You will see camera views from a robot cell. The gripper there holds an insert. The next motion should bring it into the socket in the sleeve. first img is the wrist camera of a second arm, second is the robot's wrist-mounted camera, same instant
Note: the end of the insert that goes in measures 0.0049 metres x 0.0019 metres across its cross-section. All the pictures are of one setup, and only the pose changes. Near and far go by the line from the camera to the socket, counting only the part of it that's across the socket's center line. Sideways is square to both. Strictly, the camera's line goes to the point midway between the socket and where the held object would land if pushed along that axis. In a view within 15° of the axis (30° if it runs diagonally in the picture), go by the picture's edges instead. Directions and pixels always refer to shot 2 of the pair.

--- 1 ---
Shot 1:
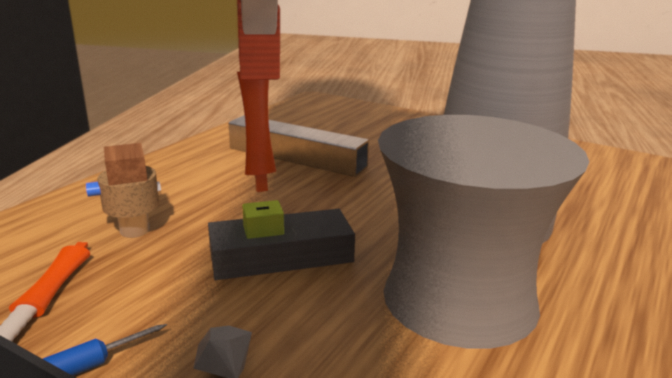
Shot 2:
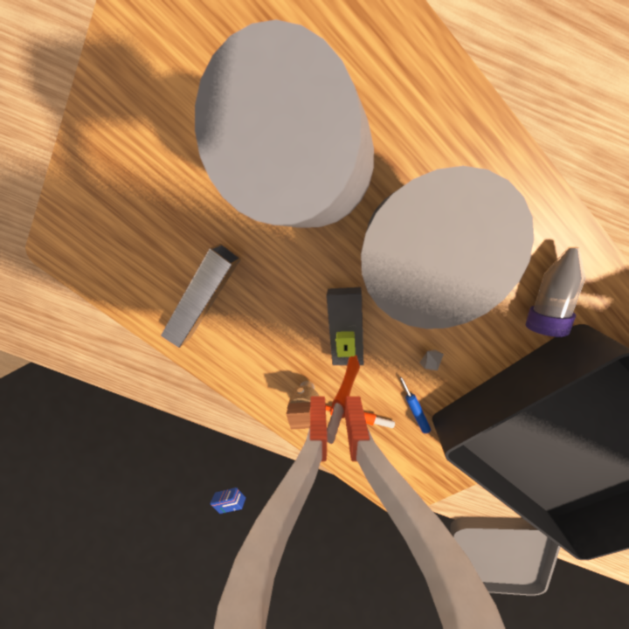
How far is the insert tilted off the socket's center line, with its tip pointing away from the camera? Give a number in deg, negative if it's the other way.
-0.9

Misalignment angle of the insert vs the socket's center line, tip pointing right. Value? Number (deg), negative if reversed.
11.8

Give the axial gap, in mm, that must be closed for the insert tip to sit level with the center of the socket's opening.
12 mm

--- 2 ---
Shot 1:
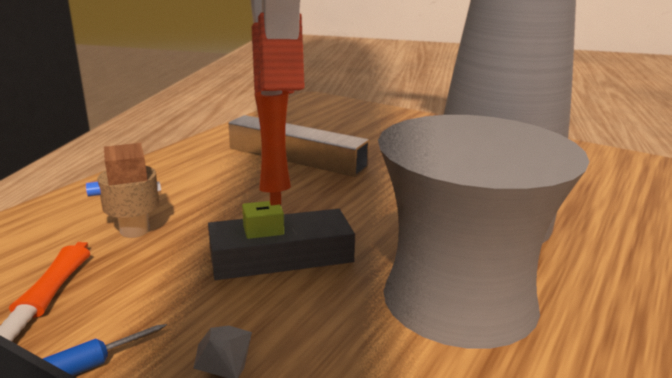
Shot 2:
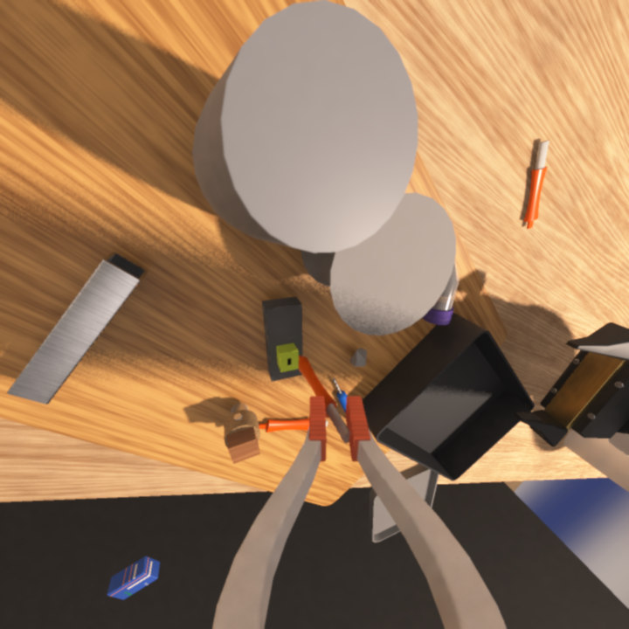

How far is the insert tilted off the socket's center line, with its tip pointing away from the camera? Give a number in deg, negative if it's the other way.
-2.0

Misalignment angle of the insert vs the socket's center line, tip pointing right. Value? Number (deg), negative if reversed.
-2.8

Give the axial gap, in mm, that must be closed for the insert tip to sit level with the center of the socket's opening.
5 mm

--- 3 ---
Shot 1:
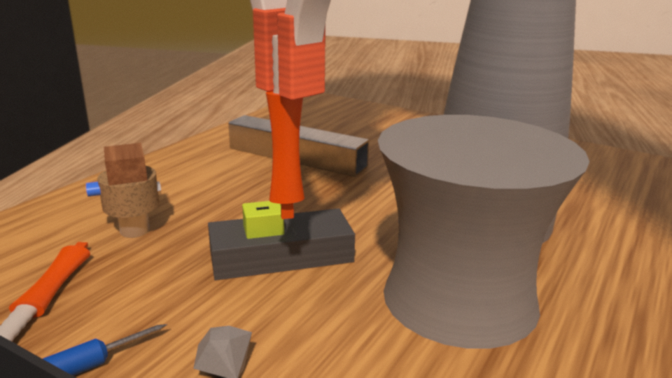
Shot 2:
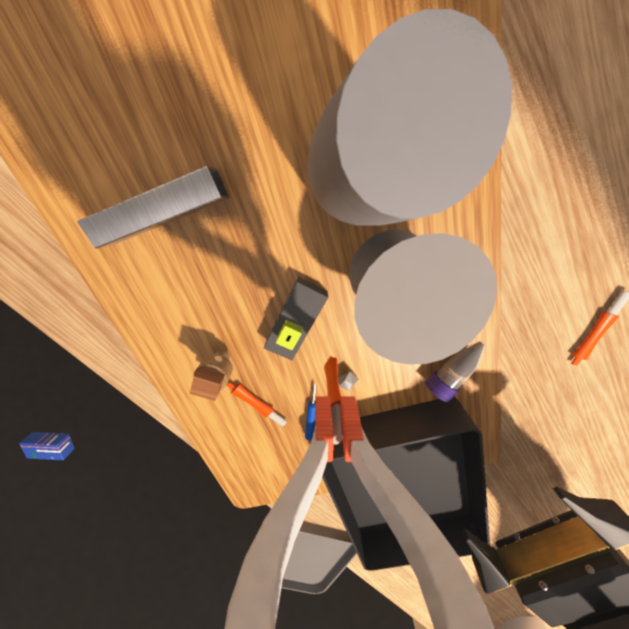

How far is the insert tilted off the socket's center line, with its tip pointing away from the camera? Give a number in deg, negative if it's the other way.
0.0

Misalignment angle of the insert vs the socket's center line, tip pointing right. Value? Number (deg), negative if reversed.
0.0

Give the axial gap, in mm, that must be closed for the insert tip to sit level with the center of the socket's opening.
12 mm

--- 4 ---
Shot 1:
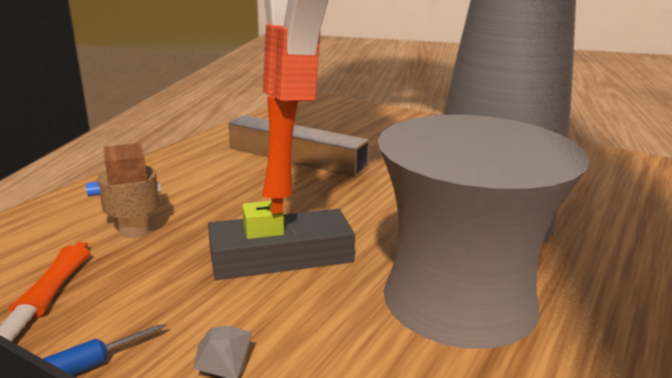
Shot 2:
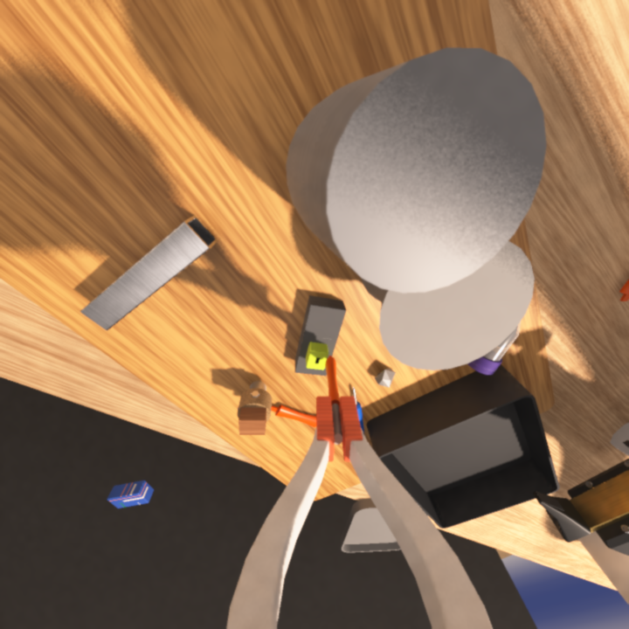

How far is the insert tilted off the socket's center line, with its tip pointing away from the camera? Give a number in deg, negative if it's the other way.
7.0

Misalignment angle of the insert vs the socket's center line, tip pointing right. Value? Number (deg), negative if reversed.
3.2

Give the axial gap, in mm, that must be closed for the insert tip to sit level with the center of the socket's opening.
2 mm

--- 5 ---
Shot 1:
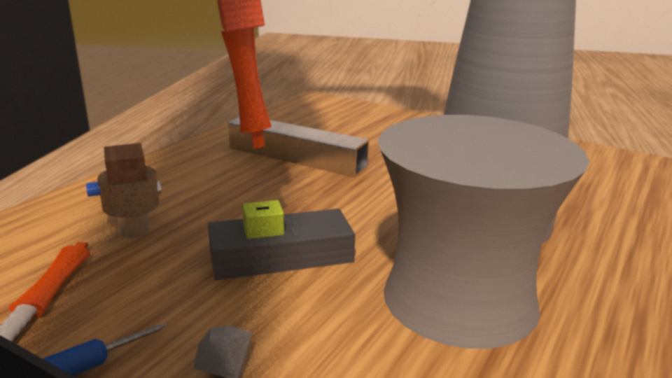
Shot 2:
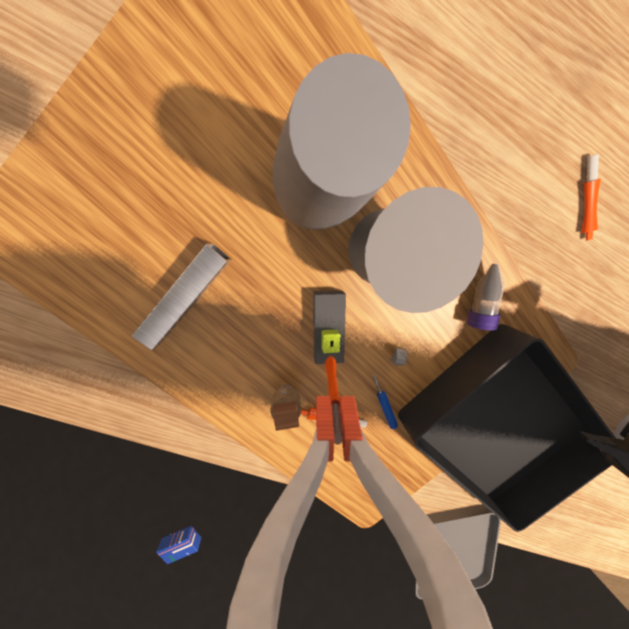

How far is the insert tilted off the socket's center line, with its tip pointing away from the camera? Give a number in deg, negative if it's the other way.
-4.6

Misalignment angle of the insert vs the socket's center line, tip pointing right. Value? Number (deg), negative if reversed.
8.2

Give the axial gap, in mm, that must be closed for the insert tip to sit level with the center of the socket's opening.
28 mm
